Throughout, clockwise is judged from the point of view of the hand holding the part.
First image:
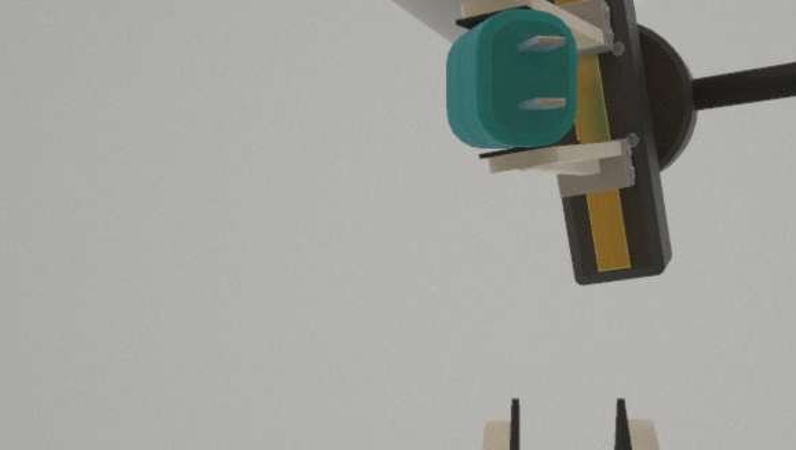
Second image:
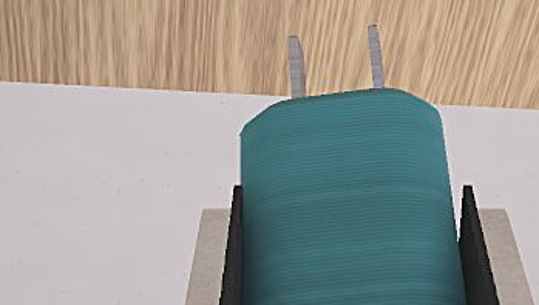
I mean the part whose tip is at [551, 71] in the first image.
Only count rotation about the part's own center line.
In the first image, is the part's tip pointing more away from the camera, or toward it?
Toward
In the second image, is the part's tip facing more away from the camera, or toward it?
Away
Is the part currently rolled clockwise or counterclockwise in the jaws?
Counterclockwise
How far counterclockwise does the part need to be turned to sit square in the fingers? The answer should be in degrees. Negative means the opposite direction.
-9
